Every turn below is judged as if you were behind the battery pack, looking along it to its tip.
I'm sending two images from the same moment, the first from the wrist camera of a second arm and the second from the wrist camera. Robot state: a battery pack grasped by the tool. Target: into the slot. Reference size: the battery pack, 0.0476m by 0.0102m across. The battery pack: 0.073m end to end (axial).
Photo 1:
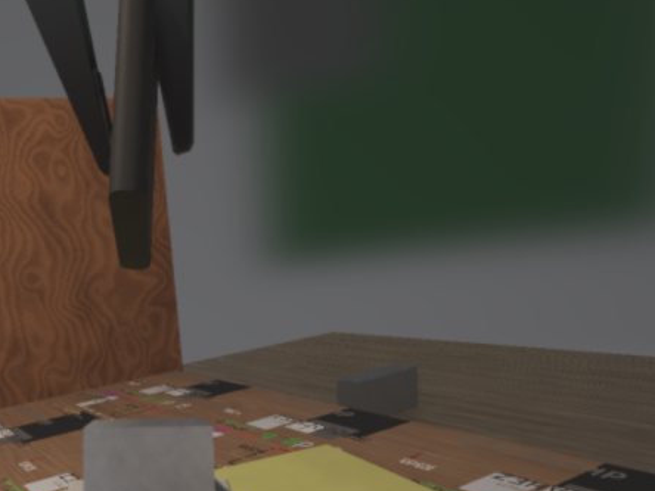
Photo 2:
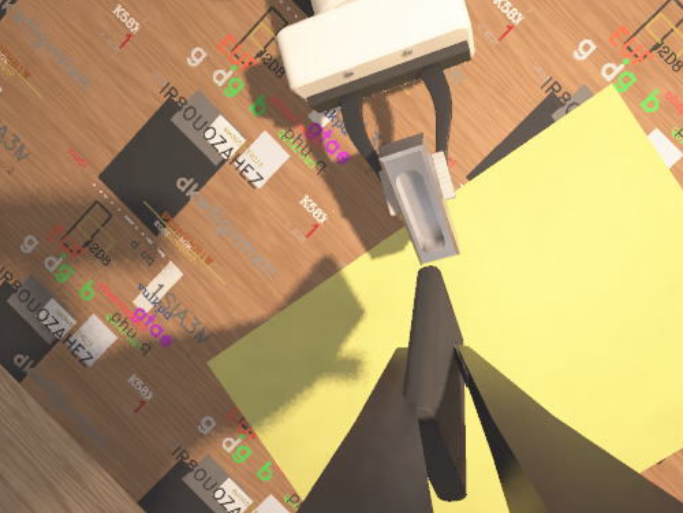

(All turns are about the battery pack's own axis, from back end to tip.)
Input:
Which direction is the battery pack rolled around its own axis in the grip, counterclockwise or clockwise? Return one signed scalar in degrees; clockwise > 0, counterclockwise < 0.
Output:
-18

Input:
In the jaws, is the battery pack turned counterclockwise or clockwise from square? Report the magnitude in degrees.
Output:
18 degrees counterclockwise
